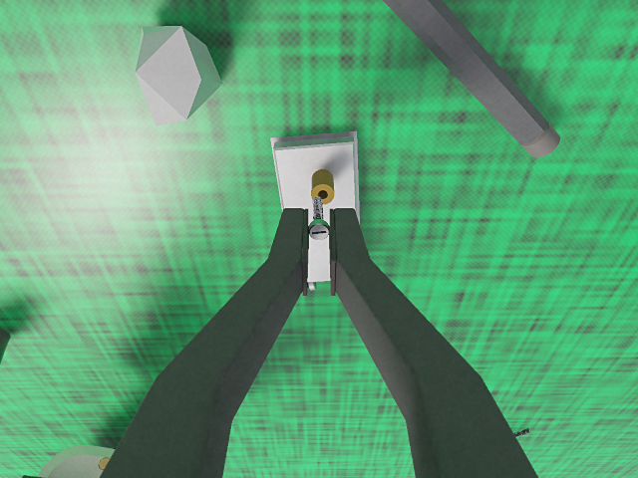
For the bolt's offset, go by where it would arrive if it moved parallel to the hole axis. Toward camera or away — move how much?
3 mm away from the camera.
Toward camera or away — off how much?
3 mm toward the camera.
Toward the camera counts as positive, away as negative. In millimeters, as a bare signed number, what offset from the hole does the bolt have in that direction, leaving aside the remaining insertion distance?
3
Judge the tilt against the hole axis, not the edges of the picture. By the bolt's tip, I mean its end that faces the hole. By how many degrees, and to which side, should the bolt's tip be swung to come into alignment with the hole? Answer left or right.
2 degrees, right
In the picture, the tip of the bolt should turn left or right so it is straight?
right
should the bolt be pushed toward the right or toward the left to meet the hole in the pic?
toward the right
